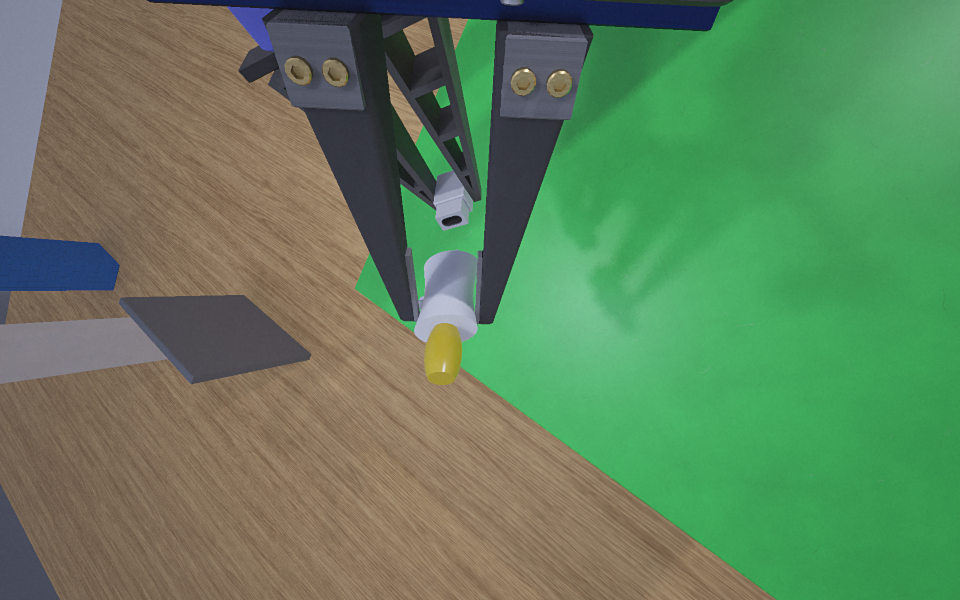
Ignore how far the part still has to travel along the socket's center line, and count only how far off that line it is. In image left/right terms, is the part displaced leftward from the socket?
No
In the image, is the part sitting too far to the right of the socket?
Yes
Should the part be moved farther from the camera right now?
No
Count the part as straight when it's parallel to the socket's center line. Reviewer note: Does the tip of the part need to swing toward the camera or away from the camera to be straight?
The tip needs to swing 4° toward the camera.
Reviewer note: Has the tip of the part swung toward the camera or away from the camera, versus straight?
The tip has swung 4° away from the camera.
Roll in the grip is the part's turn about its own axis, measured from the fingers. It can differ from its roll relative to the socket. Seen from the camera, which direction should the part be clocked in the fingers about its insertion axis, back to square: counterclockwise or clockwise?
clockwise
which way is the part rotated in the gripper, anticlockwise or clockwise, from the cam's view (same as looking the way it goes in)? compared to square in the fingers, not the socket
anticlockwise
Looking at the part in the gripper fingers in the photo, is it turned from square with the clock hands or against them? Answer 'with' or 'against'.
against
